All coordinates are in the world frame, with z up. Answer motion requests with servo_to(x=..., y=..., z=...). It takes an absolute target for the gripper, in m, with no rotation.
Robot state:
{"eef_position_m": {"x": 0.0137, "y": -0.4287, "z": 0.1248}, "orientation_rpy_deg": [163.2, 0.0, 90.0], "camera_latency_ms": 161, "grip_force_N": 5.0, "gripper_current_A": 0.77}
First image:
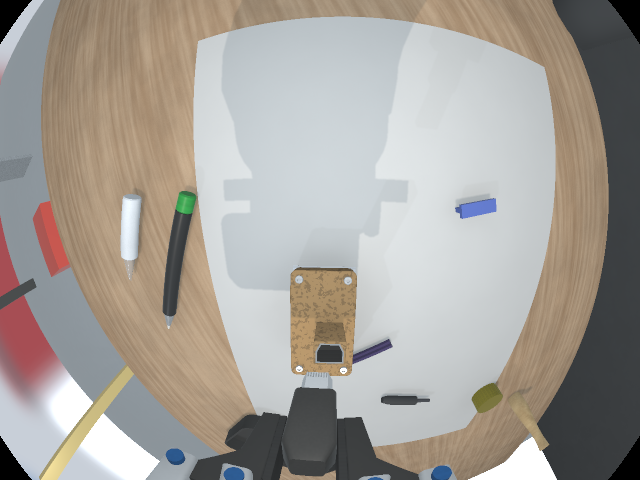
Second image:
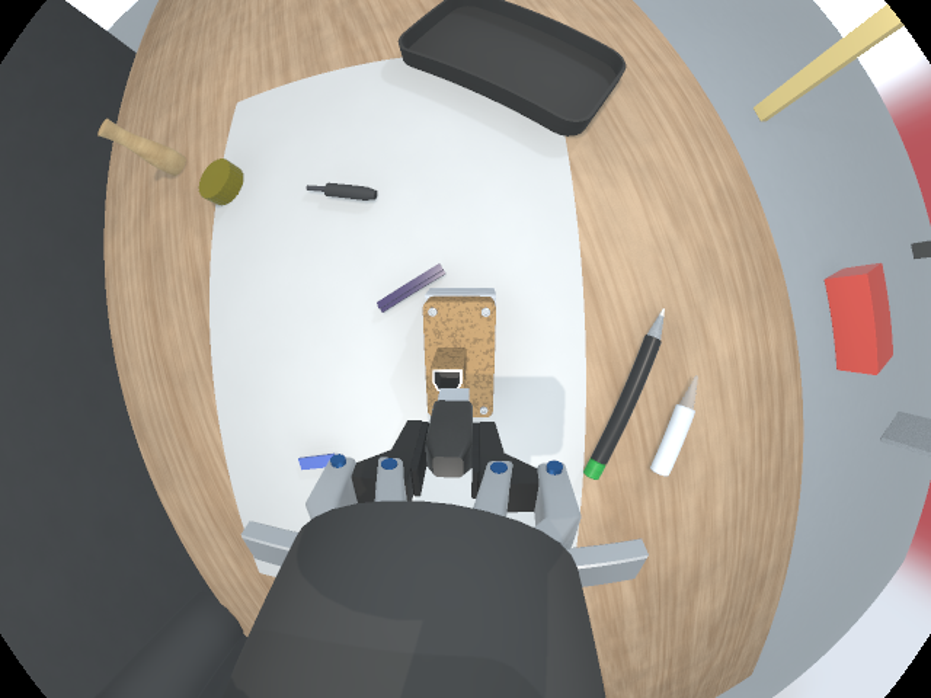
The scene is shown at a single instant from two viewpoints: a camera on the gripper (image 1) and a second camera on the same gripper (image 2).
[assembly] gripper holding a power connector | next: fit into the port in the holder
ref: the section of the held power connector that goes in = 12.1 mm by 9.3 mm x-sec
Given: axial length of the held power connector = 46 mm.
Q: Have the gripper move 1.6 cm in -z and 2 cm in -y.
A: servo_to(x=0.0137, y=-0.4487, z=0.1088)
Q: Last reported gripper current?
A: 0.77 A
